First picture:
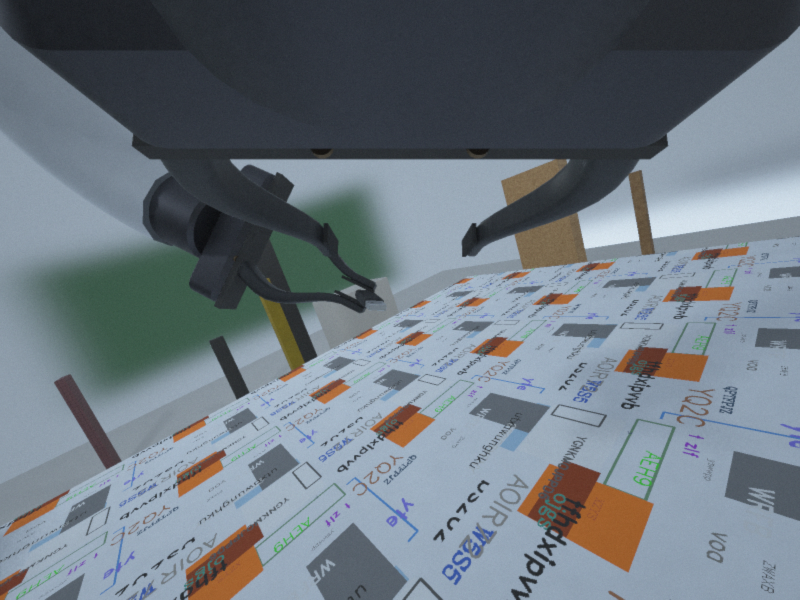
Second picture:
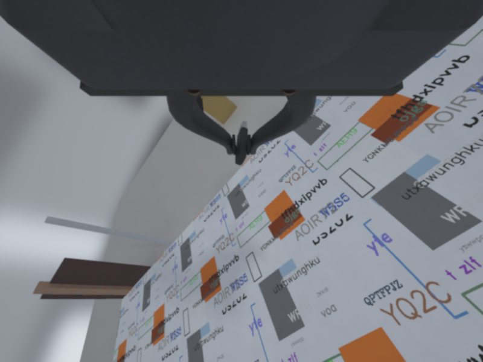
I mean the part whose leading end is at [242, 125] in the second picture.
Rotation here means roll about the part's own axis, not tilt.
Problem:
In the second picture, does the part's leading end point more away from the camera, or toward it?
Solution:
Away

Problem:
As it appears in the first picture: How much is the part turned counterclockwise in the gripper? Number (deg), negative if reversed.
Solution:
21
